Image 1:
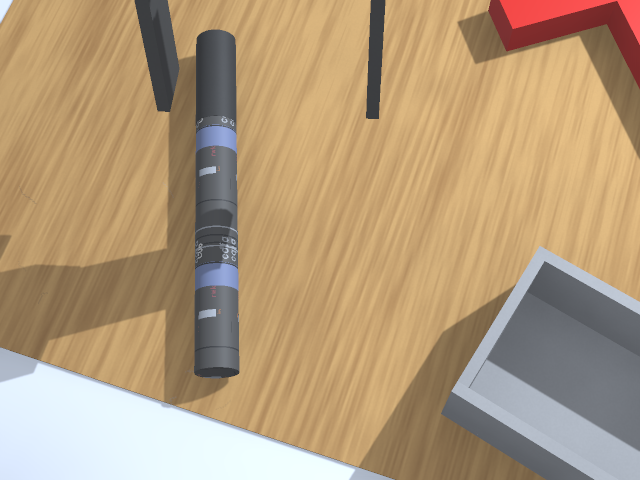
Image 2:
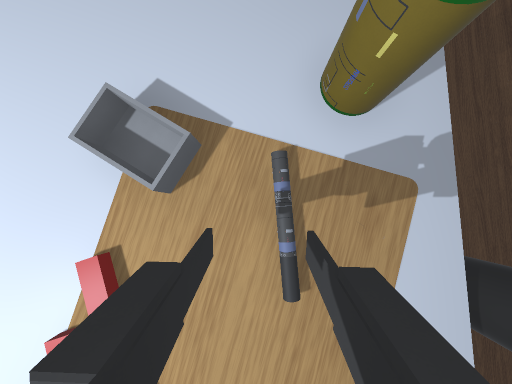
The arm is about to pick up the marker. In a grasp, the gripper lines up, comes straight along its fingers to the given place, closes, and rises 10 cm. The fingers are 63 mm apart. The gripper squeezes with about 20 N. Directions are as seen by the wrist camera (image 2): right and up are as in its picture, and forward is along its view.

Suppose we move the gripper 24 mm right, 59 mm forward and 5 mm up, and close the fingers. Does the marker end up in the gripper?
Yes.

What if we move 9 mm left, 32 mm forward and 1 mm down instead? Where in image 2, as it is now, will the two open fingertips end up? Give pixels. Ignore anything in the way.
[210, 234] and [285, 235]

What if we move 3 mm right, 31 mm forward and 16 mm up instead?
[225, 214] and [300, 215]

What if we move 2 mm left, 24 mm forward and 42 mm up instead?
[216, 181] and [295, 182]

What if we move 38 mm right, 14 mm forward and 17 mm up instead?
[267, 214] and [351, 216]

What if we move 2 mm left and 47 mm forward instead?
[222, 229] and [291, 230]

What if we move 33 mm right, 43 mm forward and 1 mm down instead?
[260, 231] and [331, 233]

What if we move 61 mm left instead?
[123, 241] and [215, 244]

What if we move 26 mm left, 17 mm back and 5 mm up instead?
[163, 240] and [269, 242]
